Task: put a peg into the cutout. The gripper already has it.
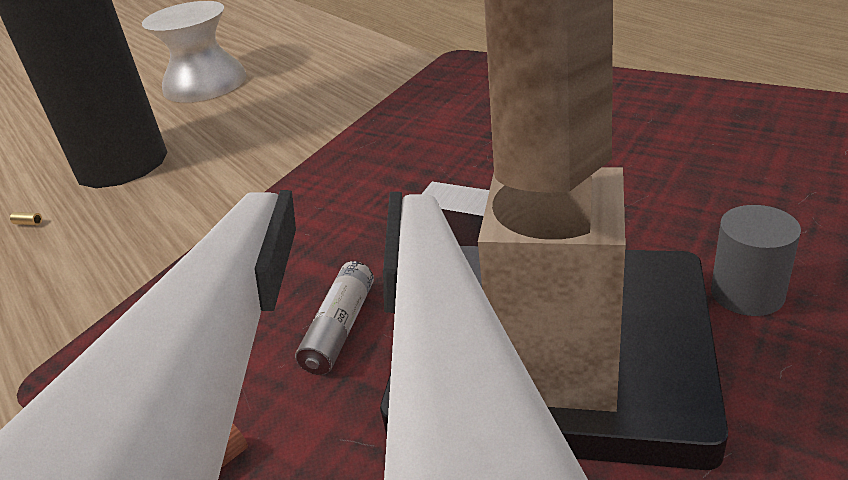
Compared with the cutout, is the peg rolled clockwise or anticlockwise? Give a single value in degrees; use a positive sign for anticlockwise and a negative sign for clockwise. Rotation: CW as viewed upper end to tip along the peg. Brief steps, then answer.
Across its tip, its midline runs from (513, 166) to (605, 175)
Matched to the cutout, that would run from (508, 171) to (609, 169)
So it's rolled about 22° clockwise
Final answer: -22
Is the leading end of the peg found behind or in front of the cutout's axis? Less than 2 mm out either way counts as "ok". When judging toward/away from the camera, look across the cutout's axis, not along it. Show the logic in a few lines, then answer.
Tip at (557, 170), cutout at (554, 202)
Gap along the axis ≈ 13.0 mm
Pushed straight in, it lands at (558, 211)
Its miss has a component of 9.1 px toward the viewer
Scale that way ≈ 2.04 px/mm
Offset = 9.1 / 2.04 = 4.5 mm
Final answer: in front
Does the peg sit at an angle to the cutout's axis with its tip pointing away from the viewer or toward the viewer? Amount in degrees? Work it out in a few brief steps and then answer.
If it were straight, the peg would be seen about 59° from end-on
It's seen about 72° from end-on
Its upper end leans 72 - 59 = 13° away from the viewer, so its tip points toward the viewer
Final answer: 13° toward
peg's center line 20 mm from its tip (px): (556, 95)
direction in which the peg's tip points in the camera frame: [0.09, 0.92, 0.39]
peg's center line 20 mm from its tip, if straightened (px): (556, 101)
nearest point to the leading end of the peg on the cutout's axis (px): (553, 162)
